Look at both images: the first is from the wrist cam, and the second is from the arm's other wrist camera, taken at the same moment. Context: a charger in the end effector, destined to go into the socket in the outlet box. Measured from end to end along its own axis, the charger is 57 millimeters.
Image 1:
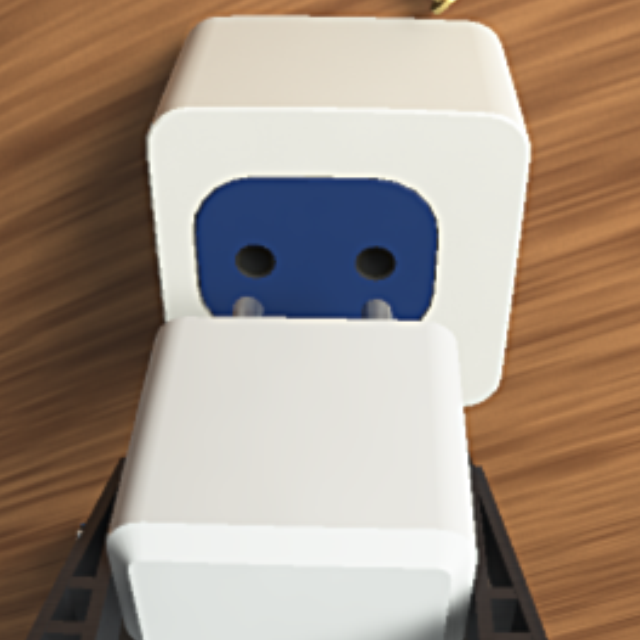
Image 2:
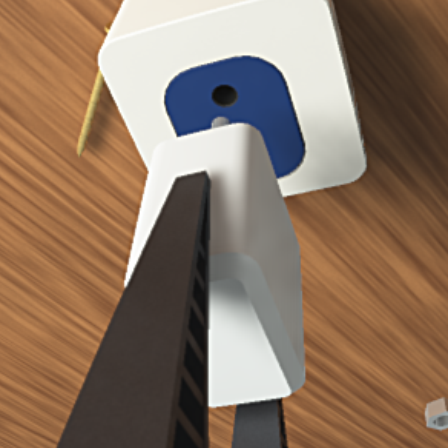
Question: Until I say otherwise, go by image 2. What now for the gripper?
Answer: It's lined up and straight, so push it straight in.
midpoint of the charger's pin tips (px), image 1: (312, 308)
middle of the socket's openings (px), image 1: (315, 262)
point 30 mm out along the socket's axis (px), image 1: (306, 384)
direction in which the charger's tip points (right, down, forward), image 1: [0.01, -0.69, 0.72]
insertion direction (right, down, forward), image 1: [0.01, -0.69, 0.72]
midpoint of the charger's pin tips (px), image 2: (233, 156)
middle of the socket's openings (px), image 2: (236, 127)
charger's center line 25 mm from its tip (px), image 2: (228, 227)
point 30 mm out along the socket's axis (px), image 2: (230, 204)
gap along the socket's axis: 12.3 mm
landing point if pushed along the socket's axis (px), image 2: (236, 127)
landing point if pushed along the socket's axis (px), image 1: (315, 262)
